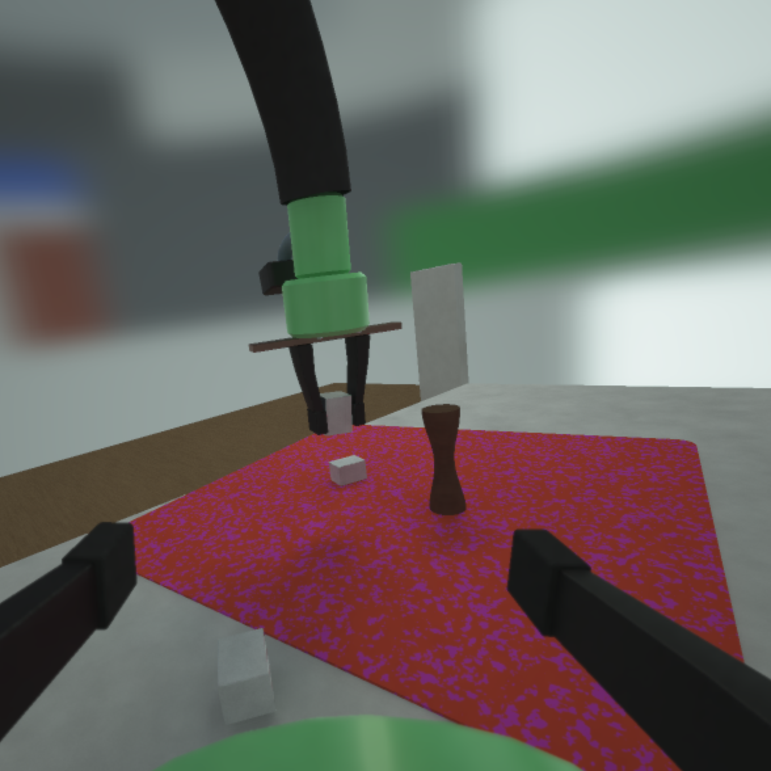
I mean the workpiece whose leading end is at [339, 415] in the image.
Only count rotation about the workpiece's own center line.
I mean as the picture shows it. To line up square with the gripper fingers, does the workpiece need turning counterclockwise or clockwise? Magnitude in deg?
Counterclockwise, 4.4°
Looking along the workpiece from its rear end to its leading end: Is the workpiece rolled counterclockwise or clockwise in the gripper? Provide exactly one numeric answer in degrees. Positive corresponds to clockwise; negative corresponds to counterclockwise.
-4.4
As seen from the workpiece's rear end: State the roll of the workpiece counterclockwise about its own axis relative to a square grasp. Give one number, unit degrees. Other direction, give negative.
4.4
